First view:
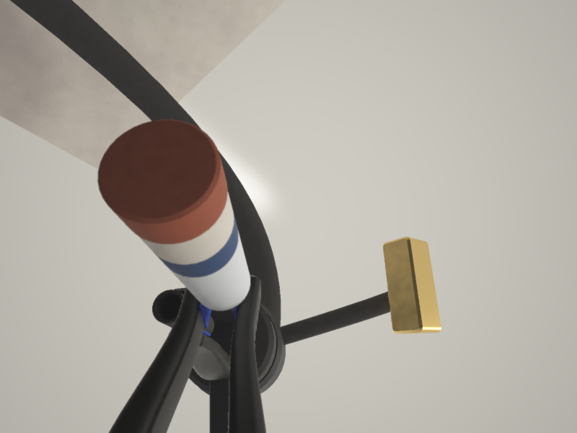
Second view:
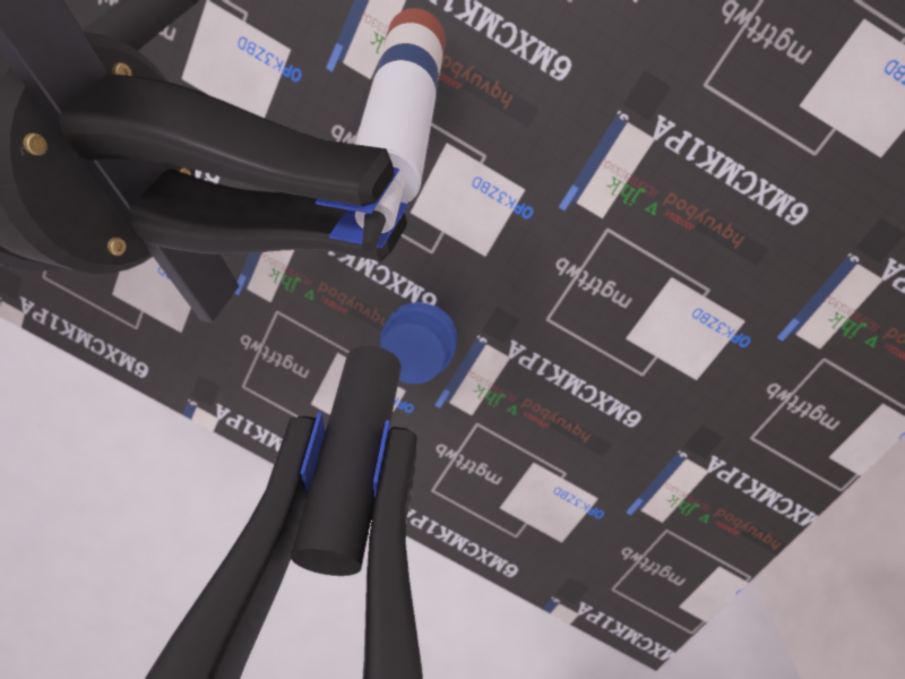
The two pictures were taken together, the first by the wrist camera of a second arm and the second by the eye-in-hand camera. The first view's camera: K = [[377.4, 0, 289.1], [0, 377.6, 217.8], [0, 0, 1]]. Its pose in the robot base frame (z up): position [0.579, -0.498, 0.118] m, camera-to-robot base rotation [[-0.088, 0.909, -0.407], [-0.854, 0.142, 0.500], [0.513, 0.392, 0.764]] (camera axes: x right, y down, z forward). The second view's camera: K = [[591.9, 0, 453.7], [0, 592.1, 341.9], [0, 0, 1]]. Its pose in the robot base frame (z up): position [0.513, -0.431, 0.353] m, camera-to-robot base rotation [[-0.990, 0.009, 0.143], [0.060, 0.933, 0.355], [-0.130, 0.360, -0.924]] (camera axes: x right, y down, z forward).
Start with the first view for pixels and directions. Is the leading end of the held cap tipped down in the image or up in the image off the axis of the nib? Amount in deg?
1° up

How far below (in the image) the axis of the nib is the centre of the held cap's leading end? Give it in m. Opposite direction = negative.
0.0005

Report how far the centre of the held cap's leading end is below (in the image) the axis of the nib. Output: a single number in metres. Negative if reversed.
0.0005

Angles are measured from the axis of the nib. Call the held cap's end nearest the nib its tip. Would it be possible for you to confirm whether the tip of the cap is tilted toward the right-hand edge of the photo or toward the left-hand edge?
It is tilted toward the left-hand edge.

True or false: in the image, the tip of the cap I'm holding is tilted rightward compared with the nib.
False
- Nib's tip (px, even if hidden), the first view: (230, 298)
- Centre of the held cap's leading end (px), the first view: (168, 306)
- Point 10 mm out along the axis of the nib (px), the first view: (233, 303)
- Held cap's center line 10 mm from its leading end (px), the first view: (176, 311)
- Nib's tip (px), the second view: (368, 247)
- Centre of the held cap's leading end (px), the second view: (373, 362)
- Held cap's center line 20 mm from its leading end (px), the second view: (357, 432)
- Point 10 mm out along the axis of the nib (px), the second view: (361, 280)
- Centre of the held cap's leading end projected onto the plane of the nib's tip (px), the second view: (382, 320)
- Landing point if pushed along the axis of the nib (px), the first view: (159, 299)
